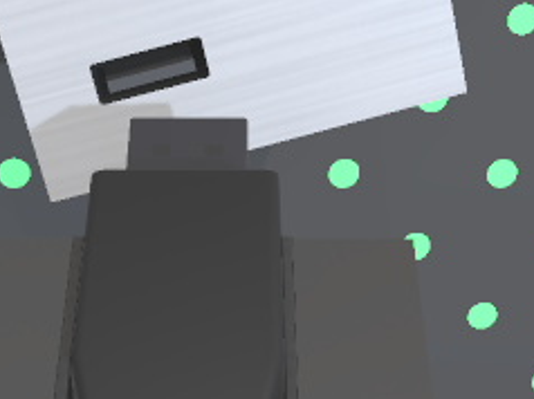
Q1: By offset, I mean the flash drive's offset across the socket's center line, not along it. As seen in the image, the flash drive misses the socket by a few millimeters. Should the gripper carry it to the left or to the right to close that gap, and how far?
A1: To the left, 2.2 mm
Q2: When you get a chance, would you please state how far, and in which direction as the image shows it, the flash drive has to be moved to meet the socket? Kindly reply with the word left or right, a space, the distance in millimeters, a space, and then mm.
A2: left 2.2 mm
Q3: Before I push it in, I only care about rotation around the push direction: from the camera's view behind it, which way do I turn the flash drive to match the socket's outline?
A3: Counterclockwise
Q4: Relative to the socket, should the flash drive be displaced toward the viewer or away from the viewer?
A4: Toward the viewer
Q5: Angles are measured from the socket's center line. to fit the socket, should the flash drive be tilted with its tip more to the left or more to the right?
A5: left
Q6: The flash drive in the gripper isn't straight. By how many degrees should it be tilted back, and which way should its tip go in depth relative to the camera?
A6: 12°, tip away from the camera
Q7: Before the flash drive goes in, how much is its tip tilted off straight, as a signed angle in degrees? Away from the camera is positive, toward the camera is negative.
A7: -12°
